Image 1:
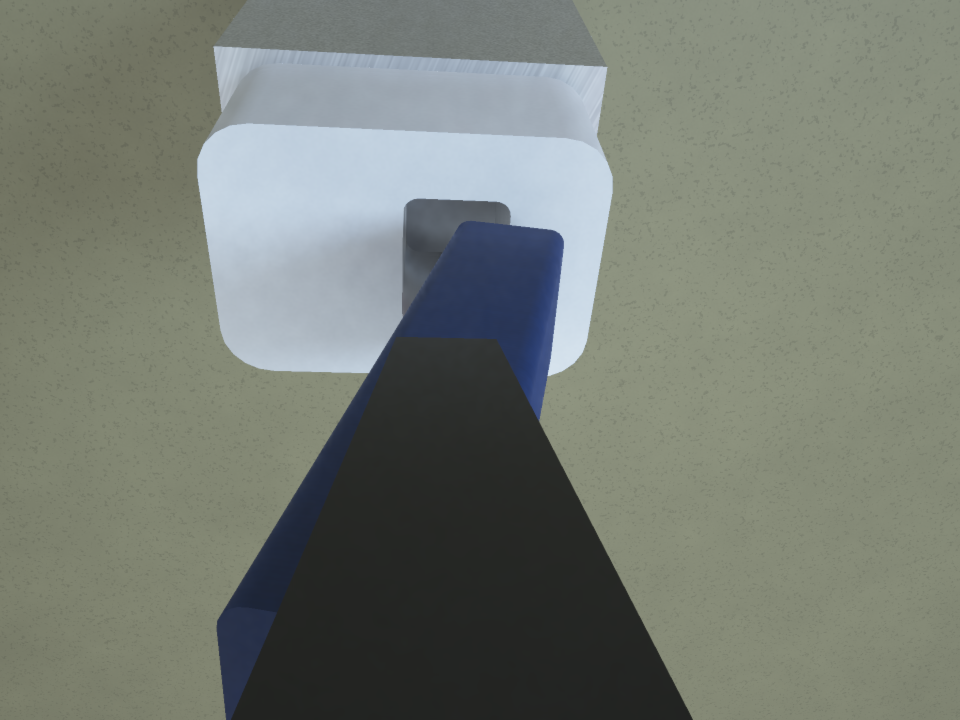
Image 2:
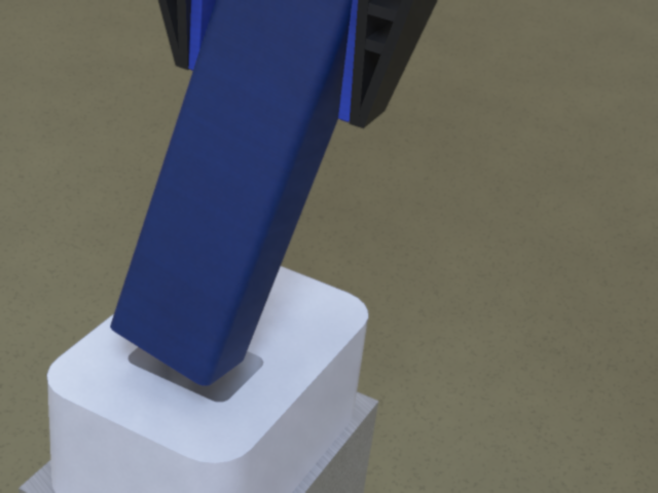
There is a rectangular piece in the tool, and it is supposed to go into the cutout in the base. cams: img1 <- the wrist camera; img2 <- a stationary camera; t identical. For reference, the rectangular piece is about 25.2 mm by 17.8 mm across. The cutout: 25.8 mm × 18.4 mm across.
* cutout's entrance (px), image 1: [454, 266]
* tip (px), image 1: [504, 297]
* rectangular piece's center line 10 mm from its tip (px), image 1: [496, 320]
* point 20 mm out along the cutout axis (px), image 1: [456, 330]
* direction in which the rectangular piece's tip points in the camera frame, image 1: [0.16, -0.44, 0.89]
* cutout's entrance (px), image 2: [196, 360]
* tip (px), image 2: [177, 342]
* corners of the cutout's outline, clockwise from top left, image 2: [122, 360], [171, 318], [268, 360], [222, 405]
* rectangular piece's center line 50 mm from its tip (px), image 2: [253, 131]
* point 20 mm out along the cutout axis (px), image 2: [199, 286]
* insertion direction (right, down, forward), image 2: [-0.10, 0.83, 0.55]
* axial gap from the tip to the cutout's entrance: 11 mm
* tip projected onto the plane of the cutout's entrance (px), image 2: [176, 380]
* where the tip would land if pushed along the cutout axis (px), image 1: [500, 265]

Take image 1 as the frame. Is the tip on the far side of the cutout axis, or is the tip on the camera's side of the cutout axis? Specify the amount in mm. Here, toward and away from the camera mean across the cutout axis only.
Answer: far side, 1 mm

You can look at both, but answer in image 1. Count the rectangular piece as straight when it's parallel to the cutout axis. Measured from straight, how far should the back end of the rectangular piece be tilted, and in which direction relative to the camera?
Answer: 11°, away from the camera

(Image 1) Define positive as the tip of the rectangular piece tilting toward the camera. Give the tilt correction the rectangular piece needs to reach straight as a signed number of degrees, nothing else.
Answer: 11

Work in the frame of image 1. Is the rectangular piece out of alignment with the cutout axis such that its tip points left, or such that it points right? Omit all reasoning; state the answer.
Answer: right

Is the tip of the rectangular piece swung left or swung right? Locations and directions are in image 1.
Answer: It's swung right.

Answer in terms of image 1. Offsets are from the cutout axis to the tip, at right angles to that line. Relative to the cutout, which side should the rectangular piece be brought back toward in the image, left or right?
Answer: Left

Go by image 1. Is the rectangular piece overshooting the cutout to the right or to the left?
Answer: right

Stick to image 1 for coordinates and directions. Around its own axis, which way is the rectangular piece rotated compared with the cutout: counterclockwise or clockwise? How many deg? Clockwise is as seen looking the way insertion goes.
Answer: 0°

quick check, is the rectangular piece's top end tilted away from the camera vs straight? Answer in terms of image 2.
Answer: yes

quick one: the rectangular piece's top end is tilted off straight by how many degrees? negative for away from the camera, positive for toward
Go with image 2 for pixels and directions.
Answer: -5°
